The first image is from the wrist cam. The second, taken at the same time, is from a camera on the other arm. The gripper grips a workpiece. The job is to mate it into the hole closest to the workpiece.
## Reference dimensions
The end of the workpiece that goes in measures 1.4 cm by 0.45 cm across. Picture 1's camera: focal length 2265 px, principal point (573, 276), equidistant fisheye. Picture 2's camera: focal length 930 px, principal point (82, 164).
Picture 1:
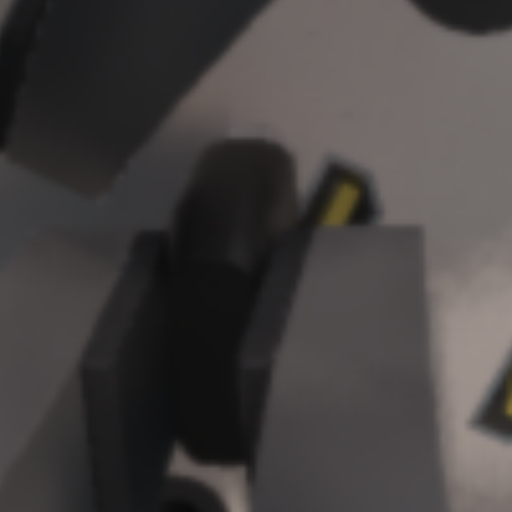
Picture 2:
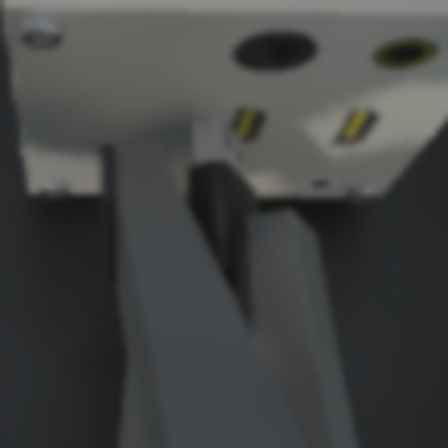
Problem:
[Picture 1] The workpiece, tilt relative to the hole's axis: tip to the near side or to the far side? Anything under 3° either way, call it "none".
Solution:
none
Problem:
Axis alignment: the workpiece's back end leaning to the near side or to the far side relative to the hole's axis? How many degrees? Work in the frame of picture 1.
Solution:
0°
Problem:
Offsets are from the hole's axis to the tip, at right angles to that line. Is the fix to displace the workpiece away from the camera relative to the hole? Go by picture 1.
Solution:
Yes
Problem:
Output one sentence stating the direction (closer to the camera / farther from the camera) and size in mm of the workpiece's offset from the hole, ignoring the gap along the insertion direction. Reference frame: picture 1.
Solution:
The workpiece is 2.7 mm closer to the camera.
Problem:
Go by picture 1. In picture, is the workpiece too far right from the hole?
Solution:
No
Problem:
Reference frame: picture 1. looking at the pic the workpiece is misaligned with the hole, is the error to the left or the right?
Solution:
to the left
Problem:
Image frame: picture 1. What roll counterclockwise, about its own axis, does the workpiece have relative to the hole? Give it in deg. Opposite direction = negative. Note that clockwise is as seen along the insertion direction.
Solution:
+29
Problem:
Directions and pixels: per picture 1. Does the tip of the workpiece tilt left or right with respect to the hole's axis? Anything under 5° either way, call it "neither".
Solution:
neither
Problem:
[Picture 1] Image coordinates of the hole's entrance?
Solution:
(318, 252)
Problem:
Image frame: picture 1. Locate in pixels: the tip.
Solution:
(269, 211)
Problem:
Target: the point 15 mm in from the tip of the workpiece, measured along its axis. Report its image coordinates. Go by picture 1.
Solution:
(240, 293)
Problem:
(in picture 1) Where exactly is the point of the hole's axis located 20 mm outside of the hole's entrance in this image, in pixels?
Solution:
(284, 369)
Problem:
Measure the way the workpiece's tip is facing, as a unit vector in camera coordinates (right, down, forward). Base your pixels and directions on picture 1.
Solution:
[0.01, -0.39, 0.92]
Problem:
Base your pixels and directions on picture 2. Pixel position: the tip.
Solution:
(221, 130)
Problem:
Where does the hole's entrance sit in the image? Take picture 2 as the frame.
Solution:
(246, 126)
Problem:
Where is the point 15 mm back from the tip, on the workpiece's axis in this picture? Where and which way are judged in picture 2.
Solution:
(224, 212)
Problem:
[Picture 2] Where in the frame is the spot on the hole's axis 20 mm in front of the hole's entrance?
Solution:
(252, 235)
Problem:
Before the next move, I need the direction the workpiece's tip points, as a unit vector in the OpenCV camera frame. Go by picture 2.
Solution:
[0.02, -0.92, 0.39]
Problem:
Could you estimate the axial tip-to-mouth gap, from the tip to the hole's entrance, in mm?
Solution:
1.7
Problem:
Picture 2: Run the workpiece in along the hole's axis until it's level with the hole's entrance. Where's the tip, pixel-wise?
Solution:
(220, 121)
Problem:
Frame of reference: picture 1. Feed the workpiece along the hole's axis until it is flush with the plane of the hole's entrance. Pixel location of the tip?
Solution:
(272, 203)
